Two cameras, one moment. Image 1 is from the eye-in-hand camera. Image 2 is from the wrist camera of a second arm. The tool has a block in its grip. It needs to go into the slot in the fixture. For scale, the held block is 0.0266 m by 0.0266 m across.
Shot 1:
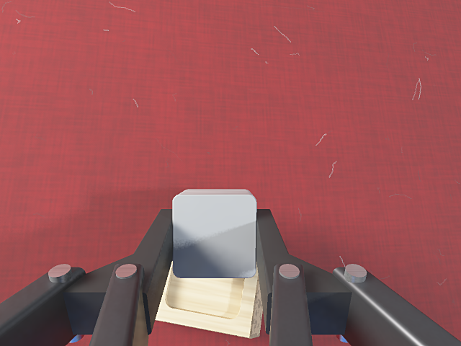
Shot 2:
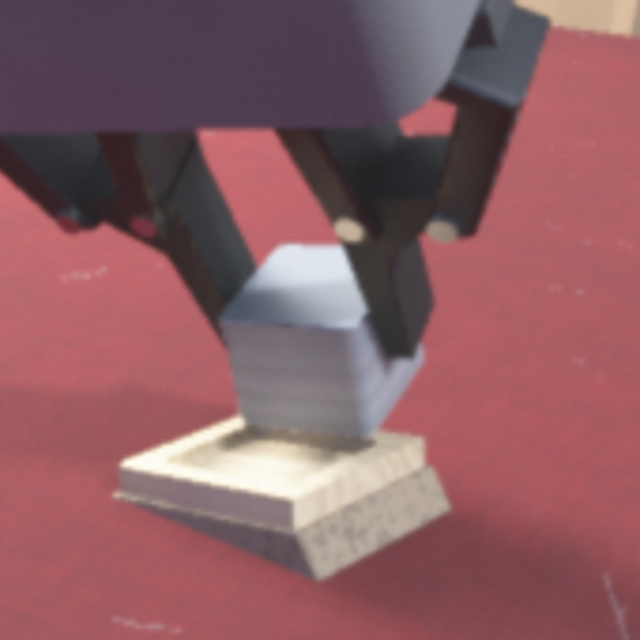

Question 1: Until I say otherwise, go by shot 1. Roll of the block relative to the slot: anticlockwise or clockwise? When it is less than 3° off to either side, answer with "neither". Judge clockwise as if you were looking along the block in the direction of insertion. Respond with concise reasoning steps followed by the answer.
Across its leading end, its midline runs from [182, 223] to [251, 223]
Matched to the slot, that would run from [182, 217] to [250, 229]
So it's rolled about 10° anticlockwise
=> Anticlockwise
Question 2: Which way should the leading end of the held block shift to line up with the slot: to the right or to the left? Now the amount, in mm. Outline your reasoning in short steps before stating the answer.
Leading end at [216, 223], slot at [207, 273]
Gap along the axis ≈ 6.3 mm
Pushed straight in, it lands at [217, 225]
Its miss has a component of 8.7 px to the right
Scale that way ≈ 2.51 px/mm
Offset = 8.7 / 2.51 = 3.5 mm
=> 3.5 mm left
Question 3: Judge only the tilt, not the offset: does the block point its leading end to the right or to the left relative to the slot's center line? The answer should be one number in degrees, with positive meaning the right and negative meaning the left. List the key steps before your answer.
Leading end at [216, 223]
20 mm back along its center line: [214, 235]
If it were straight, that would be at [214, 215]
The difference has a component of 0.5 px to the right
At about 3.1 px/mm, that's 0.5 / 3.1 = 0.2 mm
Its rear end leans asin(0.2 / 20) = 1° that way, so its leading end points to the left
=> -1
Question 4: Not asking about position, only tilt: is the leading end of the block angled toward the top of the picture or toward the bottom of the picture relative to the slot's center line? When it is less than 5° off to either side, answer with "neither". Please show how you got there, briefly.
Leading end at [216, 223]
20 mm back along its center line: [214, 235]
If it were straight, that would be at [214, 215]
The difference has a component of 19.9 px toward the bottom of the picture
At about 3.12 px/mm, that's 19.9 / 3.12 = 6.4 mm
Its rear end leans asin(6.4 / 20) = 19° that way, so its leading end points toward the top of the picture
=> Up
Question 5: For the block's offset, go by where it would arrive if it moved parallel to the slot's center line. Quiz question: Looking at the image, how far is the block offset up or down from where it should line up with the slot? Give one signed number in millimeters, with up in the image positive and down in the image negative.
+18.6 mm
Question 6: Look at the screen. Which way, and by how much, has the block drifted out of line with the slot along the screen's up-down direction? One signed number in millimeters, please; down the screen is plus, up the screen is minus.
-18.6 mm
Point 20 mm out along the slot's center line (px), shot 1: [203, 275]
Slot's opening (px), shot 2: [271, 451]
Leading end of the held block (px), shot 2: [333, 391]
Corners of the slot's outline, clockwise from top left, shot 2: [156, 461], [256, 420], [384, 441], [287, 486]
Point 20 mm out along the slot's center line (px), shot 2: [266, 338]
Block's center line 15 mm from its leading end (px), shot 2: [320, 318]
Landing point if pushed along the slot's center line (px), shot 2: [334, 424]
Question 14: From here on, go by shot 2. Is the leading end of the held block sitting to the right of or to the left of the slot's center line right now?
Right
